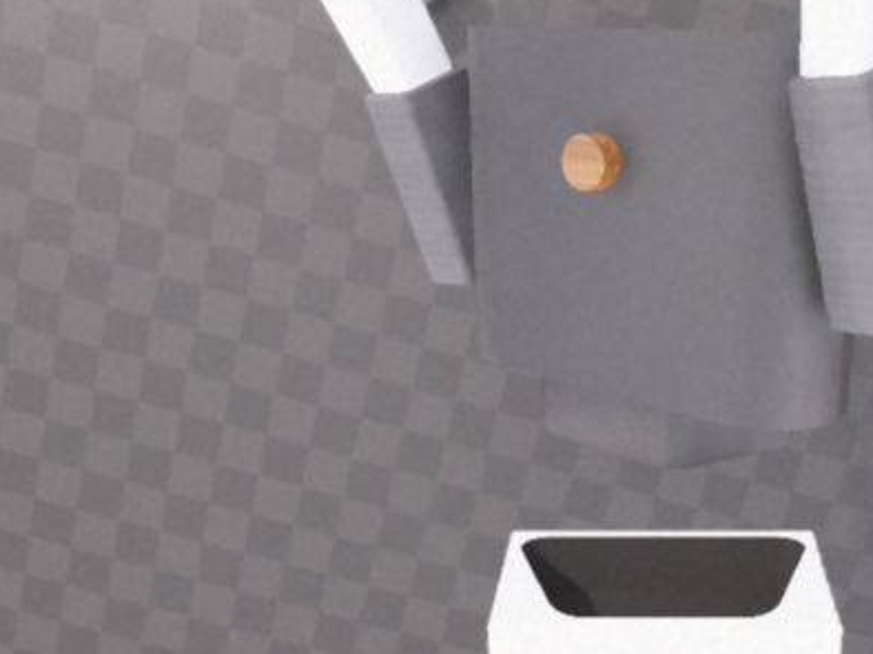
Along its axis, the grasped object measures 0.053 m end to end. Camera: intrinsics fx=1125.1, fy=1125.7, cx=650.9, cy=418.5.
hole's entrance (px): x=663, y=574
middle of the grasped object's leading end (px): x=648, y=432
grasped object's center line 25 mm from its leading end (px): x=652, y=253
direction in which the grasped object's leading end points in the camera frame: [-0.02, 0.95, 0.32]
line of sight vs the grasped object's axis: 70°
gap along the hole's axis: 12.1 mm
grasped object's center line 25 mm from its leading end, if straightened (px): x=648, y=254
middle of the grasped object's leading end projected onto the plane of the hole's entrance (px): x=648, y=512
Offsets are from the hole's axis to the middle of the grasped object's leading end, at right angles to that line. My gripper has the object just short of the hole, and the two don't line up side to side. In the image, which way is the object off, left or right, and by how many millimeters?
Left, 2.1 mm
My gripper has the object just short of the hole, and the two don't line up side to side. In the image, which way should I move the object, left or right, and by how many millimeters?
Right, 2.1 mm
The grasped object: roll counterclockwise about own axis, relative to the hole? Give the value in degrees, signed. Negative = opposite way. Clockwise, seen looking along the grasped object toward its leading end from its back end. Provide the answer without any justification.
-39
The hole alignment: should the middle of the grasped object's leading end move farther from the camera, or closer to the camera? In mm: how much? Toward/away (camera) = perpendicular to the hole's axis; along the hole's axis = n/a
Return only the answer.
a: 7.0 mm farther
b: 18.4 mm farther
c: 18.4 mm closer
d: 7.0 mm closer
c
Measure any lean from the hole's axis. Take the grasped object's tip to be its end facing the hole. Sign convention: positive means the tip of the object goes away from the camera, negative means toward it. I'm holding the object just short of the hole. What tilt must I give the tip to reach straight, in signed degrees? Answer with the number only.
2
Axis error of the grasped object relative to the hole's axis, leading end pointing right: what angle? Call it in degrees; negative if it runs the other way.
-1
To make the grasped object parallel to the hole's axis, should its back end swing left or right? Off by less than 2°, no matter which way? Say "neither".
neither
